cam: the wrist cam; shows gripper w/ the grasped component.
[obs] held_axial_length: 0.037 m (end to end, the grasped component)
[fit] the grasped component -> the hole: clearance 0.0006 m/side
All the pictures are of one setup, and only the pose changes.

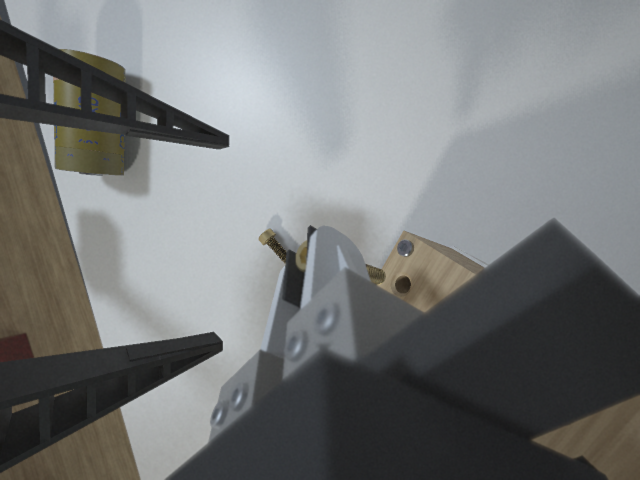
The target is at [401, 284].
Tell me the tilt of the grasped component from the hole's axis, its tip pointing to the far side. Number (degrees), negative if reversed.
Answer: 3

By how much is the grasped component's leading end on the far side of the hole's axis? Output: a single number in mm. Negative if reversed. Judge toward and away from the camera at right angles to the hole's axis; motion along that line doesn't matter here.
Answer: -1.0

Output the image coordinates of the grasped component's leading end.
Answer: [379, 276]

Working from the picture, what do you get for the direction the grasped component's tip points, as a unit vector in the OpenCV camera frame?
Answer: [0.67, 0.24, 0.70]

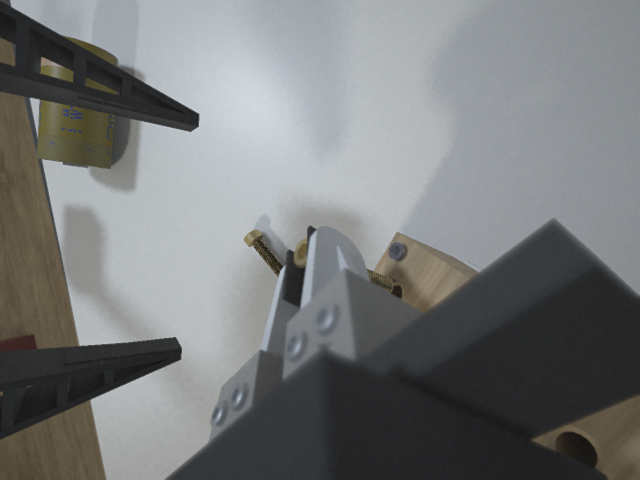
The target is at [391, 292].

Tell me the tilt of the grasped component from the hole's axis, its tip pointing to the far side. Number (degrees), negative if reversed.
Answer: -4

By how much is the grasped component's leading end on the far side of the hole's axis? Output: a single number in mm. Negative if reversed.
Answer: 1.9

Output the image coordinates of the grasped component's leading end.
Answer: [387, 286]

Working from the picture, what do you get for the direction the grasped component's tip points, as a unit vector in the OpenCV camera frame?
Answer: [0.75, 0.35, 0.57]

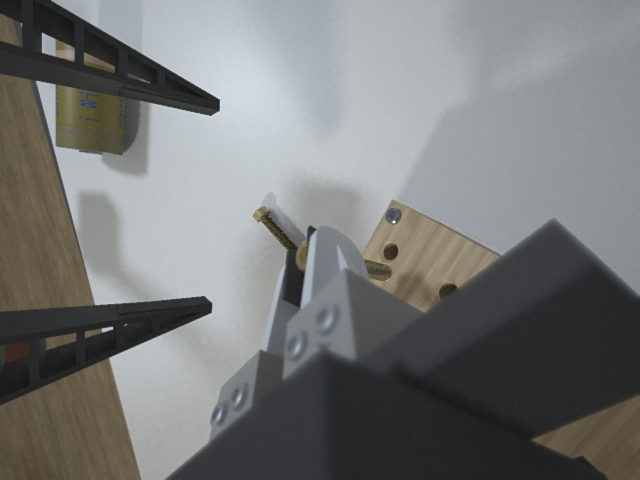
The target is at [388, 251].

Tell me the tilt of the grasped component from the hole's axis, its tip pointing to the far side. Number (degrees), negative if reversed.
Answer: 0

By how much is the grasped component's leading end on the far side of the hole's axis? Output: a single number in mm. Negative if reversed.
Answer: -9.8

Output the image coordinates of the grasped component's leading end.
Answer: [385, 273]

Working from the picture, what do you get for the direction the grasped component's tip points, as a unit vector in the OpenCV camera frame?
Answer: [0.73, 0.20, 0.65]
